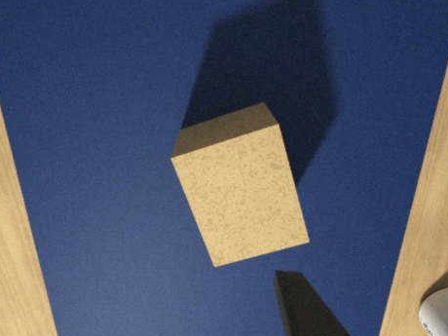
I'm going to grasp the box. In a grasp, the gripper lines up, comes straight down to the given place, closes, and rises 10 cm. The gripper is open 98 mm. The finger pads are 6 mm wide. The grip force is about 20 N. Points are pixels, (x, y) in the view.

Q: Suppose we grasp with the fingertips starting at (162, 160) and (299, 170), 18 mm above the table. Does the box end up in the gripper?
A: Yes.
